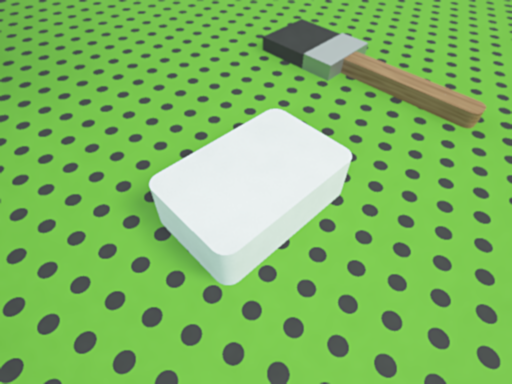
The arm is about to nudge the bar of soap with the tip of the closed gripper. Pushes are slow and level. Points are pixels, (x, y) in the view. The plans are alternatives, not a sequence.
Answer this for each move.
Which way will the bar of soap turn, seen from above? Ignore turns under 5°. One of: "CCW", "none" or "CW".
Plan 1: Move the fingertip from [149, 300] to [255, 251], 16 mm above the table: CCW
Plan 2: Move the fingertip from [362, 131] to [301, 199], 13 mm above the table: CW
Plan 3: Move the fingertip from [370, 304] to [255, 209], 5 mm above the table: CW
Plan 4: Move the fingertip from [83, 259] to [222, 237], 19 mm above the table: CCW
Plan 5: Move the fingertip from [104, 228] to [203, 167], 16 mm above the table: CW
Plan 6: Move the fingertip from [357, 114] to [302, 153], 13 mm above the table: none
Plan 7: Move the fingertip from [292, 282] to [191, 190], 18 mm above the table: CW
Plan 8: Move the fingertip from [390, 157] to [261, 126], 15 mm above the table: CCW
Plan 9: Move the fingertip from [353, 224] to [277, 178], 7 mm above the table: CCW
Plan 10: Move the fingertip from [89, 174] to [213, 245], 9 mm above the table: CCW
